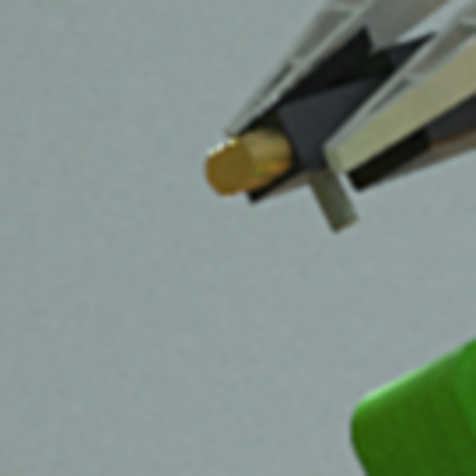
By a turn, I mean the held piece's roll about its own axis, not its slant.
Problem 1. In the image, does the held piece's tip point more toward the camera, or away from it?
toward
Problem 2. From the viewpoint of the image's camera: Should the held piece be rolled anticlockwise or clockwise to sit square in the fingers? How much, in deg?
clockwise, 29°
